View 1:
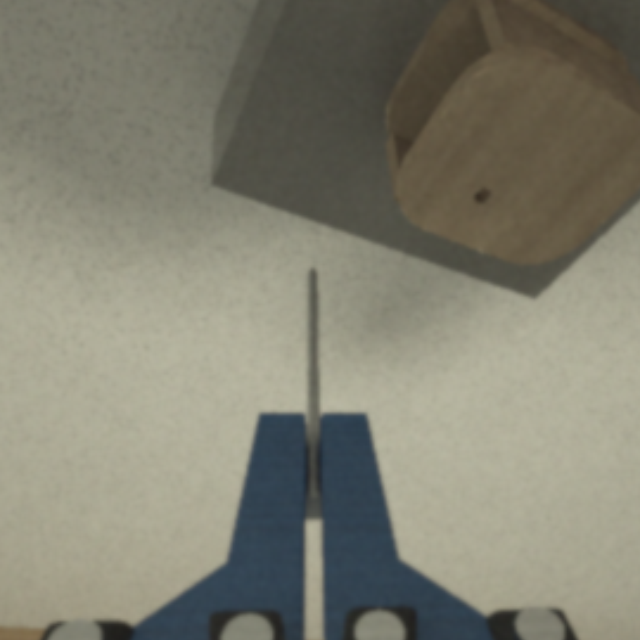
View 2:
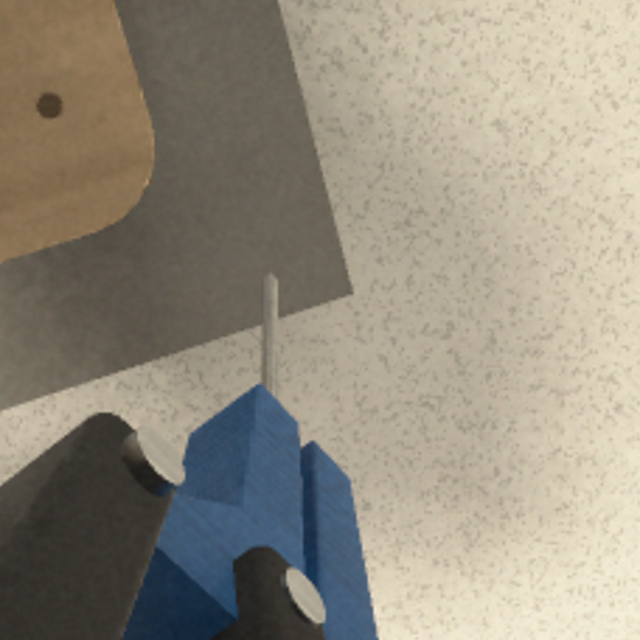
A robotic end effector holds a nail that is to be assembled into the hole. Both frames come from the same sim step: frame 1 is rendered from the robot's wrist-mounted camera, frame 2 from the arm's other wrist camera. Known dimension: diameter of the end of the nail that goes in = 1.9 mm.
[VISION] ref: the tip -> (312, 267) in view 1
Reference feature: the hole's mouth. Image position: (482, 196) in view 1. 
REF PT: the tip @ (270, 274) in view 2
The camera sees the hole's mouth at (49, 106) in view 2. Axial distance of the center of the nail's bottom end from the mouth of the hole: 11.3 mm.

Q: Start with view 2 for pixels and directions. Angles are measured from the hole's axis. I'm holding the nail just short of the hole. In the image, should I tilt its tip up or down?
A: Down
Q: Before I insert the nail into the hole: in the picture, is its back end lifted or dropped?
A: Dropped
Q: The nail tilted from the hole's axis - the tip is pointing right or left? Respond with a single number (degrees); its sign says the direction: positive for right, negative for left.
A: 11
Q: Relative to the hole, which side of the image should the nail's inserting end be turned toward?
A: Left
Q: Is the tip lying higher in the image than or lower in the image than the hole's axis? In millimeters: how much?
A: Lower, 21.0 mm
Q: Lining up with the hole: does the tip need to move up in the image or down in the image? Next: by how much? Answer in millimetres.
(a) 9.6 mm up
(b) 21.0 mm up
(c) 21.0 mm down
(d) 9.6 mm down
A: b
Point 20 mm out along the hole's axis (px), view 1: (502, 271)
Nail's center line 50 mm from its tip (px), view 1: (313, 451)
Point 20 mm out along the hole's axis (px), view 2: (52, 113)
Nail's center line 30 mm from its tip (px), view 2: (270, 378)
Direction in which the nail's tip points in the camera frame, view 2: [-0.02, -0.56, 0.83]
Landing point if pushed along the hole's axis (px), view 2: (255, 260)
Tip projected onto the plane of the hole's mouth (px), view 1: (310, 225)
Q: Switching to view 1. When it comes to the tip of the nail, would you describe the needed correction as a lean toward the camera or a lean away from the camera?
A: Toward
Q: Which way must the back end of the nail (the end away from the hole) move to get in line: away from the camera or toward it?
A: Away from the camera
